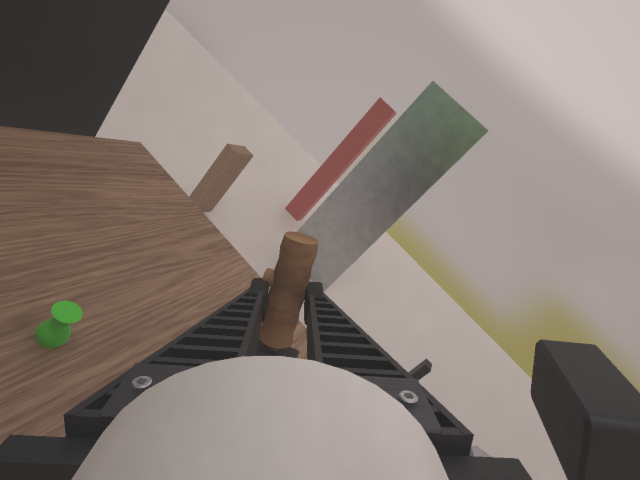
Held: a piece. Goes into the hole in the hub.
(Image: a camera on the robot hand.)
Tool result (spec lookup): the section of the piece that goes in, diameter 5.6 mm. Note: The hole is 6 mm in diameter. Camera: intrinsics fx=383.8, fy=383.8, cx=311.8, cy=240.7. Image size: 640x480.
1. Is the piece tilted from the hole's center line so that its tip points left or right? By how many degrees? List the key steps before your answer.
Tip at (273, 347)
50 mm back along its center line: (299, 246)
If it were straight, that would be at (304, 247)
The difference has a component of 5.3 px left
At about 2.37 px/mm, that's 5.3 / 2.37 = 2.2 mm
Its tail end leans asin(2.2 / 50) = 3° that way, so its tip points right
Answer: Right, 3 degrees
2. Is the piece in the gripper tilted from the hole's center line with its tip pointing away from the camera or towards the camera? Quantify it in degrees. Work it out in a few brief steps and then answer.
Tip at (273, 347)
50 mm back along its center line: (299, 246)
If it were straight, that would be at (304, 247)
The difference has a component of 0.2 px towards the camera
At about 0.7 px/mm, that's 0.2 / 0.7 = 0.3 mm
Its tail end leans asin(0.3 / 50) = 0° that way
Answer: 0 degrees
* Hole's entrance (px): (273, 347)
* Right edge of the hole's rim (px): (279, 348)
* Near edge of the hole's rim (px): (272, 350)
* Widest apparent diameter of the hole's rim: 13 px
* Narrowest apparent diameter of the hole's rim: 7 px
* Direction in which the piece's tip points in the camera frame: [-0.25, 0.93, 0.28]
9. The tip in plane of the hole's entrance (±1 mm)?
Yes
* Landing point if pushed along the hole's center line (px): (272, 348)
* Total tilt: 3 degrees
